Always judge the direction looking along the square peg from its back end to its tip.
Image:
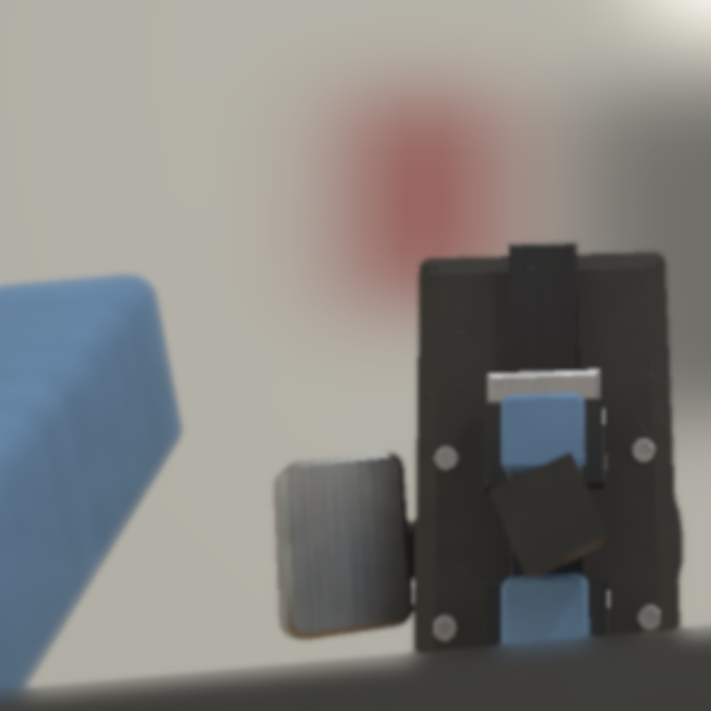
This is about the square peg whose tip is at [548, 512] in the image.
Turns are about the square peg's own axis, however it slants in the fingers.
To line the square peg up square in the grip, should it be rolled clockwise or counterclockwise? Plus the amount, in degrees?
22.9 deg counterclockwise
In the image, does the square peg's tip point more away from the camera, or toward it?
toward
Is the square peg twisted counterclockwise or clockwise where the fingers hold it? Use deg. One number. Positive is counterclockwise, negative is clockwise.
-22.9
